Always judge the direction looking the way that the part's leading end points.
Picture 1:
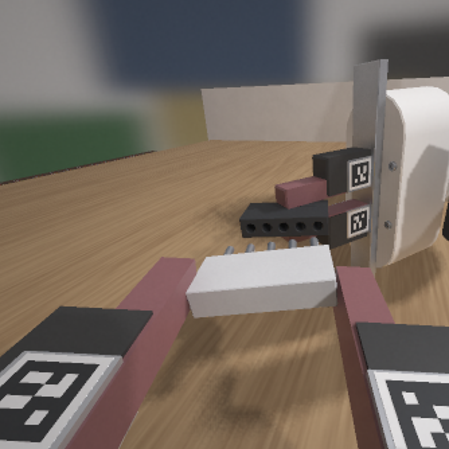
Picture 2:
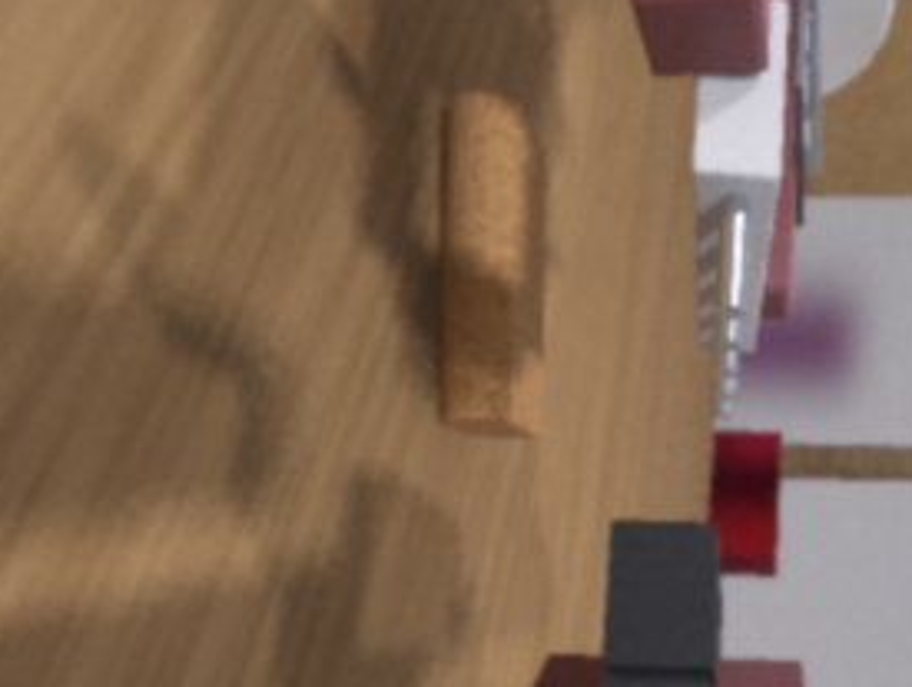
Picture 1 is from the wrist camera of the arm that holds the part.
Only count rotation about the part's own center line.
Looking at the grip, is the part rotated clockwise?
No

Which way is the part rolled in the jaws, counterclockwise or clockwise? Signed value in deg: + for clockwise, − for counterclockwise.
-9.8
